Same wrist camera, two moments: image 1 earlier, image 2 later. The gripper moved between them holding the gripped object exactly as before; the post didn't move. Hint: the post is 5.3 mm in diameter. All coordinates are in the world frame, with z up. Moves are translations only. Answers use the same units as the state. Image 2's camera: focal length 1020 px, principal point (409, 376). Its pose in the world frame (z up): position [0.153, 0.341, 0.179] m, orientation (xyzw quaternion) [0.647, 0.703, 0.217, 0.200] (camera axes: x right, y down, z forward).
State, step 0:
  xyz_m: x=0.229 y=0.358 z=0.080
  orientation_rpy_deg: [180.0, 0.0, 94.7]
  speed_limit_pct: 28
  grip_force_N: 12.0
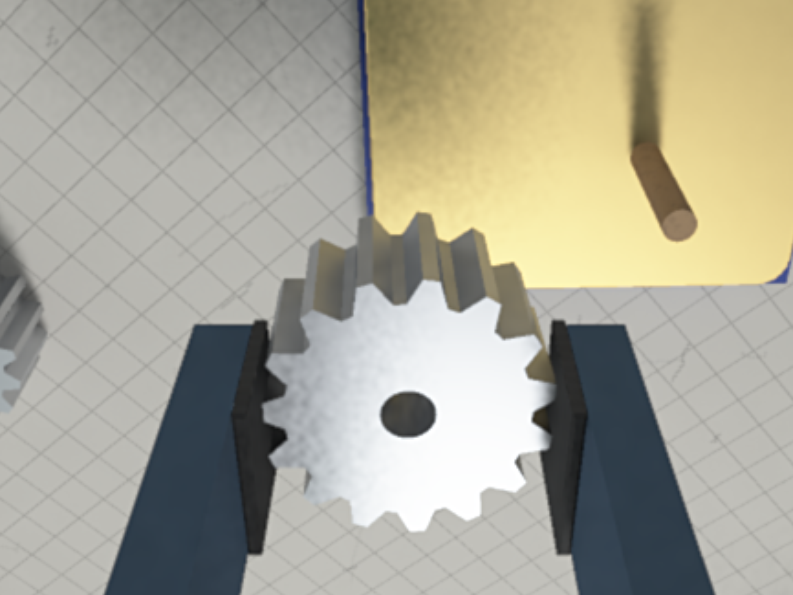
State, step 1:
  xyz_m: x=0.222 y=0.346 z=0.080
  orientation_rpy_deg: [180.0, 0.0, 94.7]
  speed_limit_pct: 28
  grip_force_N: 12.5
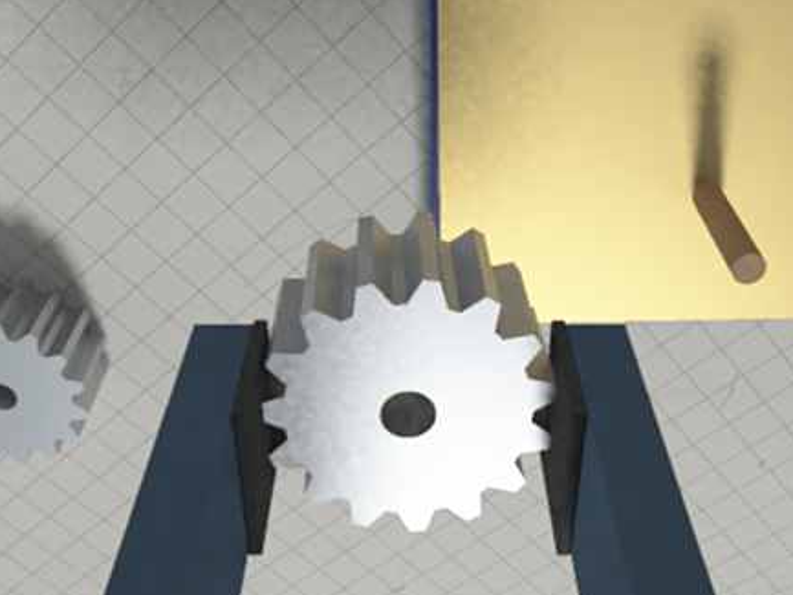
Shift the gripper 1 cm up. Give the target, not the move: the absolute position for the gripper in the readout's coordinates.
x=0.222 y=0.346 z=0.090
